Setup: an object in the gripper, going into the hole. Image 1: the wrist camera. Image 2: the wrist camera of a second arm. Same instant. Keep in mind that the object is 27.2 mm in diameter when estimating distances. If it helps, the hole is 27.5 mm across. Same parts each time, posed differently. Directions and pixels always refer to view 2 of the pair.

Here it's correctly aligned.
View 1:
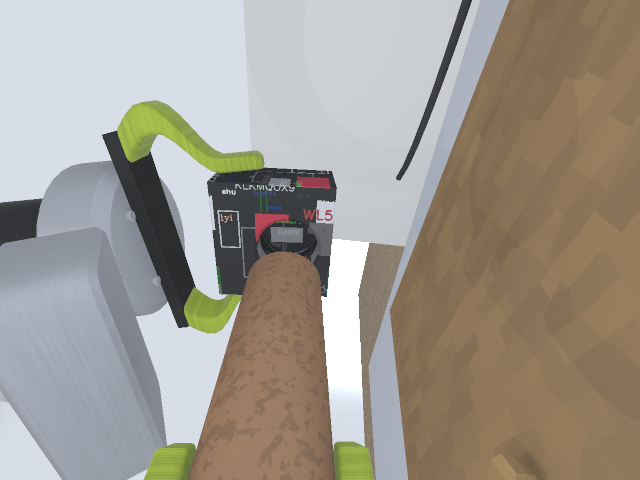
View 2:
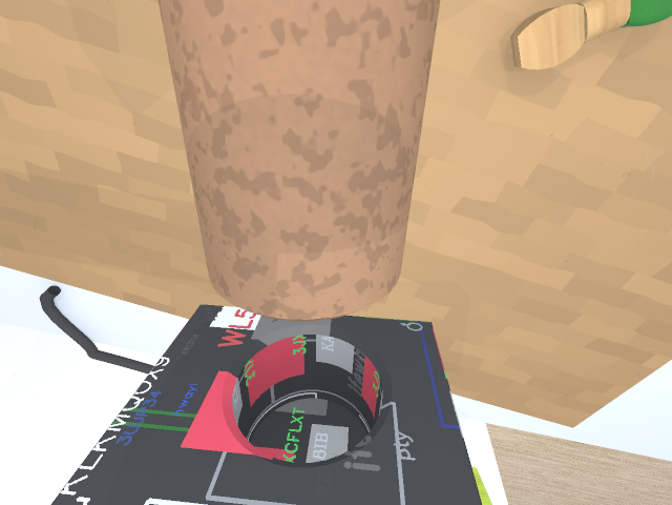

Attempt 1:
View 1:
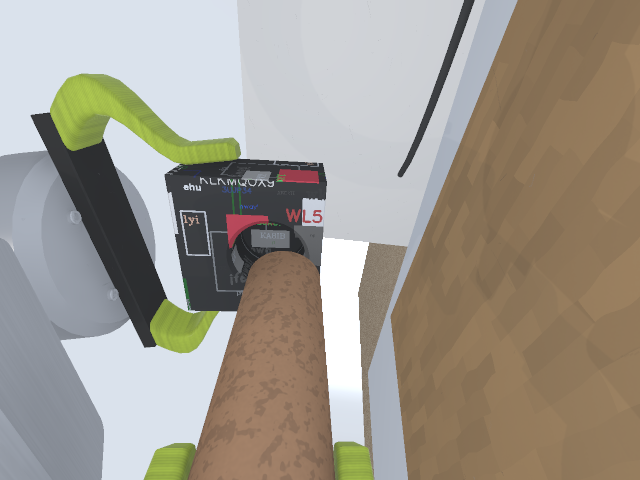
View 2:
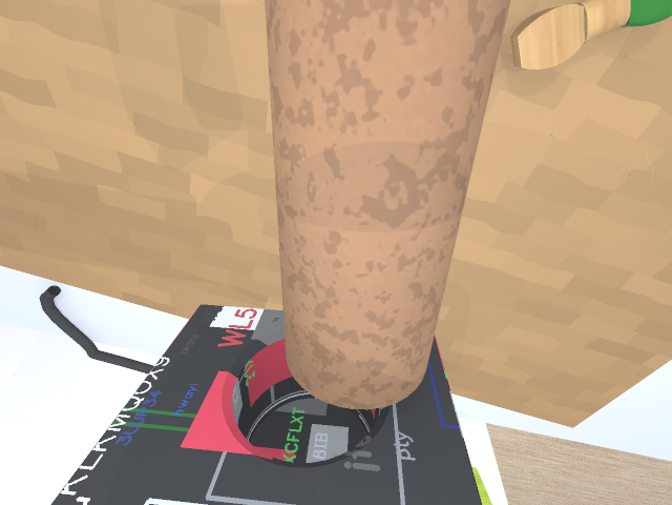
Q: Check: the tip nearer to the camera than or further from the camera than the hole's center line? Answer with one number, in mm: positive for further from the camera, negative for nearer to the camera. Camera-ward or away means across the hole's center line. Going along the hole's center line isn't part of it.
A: +6
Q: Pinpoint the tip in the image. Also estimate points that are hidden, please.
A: x=355, y=354
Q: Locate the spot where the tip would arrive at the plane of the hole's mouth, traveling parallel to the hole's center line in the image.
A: x=354, y=358

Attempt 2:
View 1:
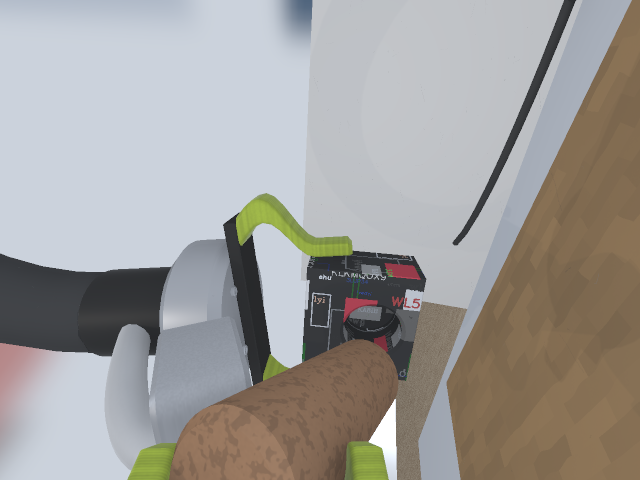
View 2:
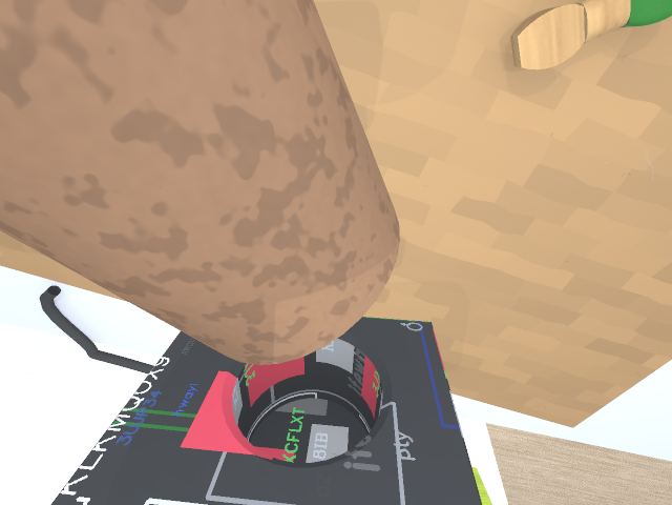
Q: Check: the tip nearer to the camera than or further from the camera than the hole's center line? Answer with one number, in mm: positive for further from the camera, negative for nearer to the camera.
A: -5
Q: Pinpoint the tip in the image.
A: x=299, y=263
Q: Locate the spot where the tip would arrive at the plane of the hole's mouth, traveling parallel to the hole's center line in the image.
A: x=303, y=406

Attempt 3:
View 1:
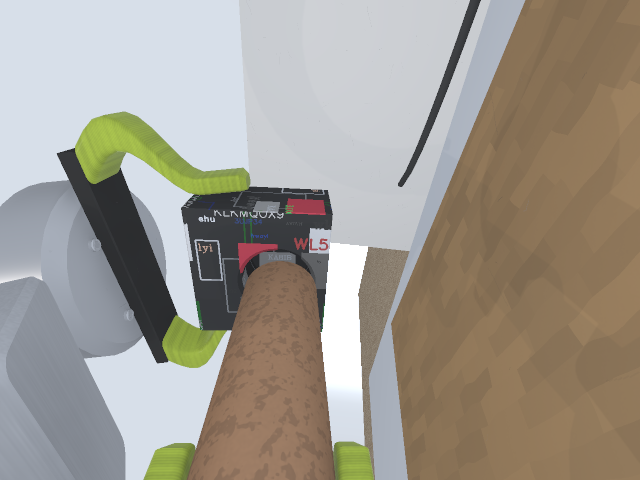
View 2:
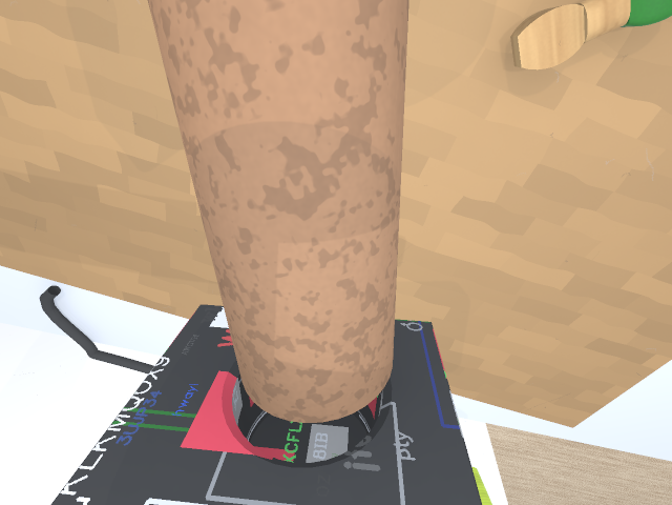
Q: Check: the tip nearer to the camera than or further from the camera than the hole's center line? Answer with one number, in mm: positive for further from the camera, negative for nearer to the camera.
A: +2
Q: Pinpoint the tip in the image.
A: x=318, y=362
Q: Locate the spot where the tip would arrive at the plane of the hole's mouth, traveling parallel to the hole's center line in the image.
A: x=318, y=372

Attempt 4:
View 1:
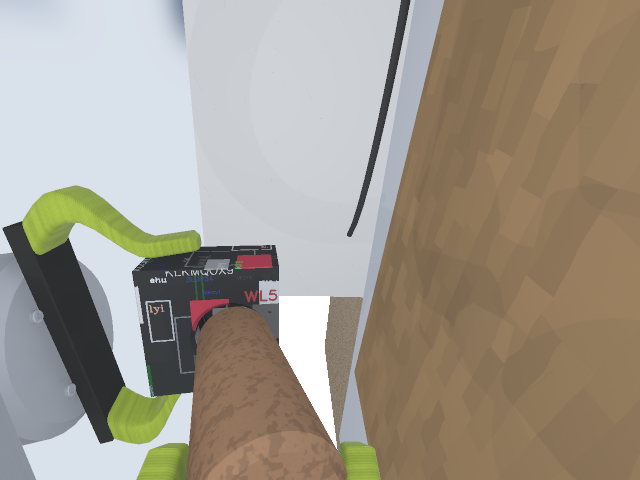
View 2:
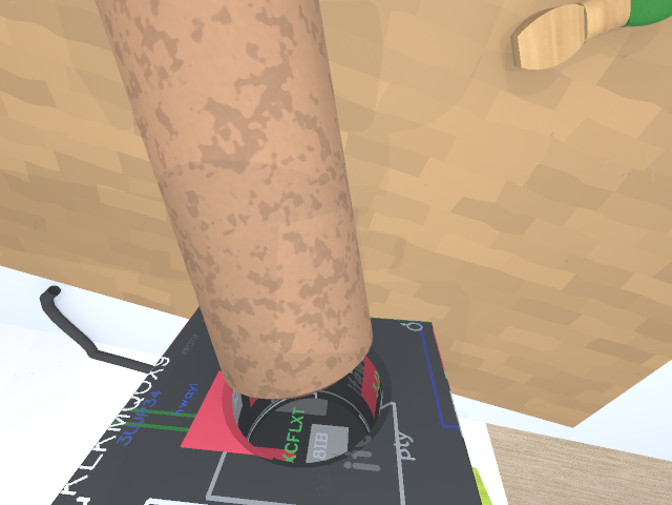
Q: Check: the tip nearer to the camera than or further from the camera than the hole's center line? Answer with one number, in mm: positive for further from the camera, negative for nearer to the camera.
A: +2
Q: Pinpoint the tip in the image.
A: x=300, y=351
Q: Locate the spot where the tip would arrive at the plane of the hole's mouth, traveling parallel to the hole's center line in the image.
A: x=301, y=369

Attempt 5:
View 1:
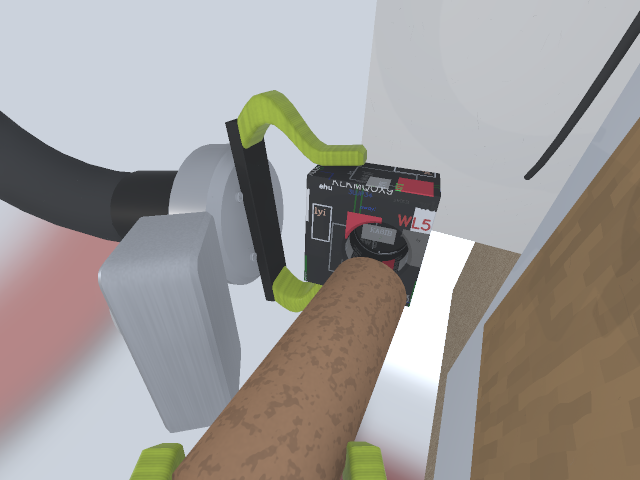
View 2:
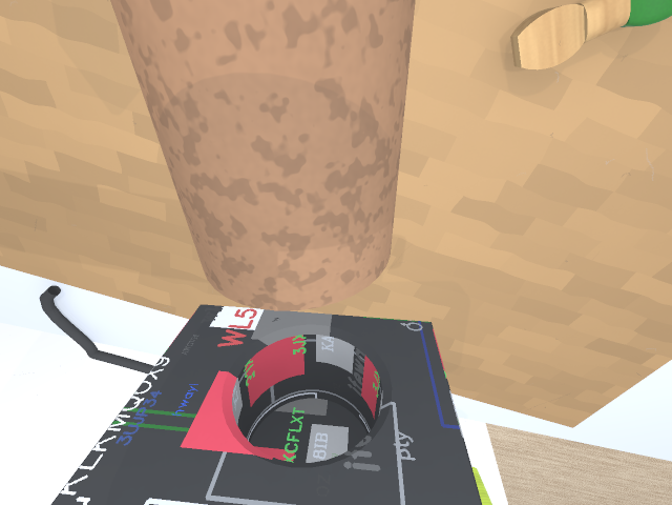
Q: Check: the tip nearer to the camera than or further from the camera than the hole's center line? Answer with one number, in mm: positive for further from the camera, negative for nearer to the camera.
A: +2
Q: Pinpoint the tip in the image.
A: x=299, y=254
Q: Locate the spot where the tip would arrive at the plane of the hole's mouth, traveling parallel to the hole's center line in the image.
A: x=302, y=371
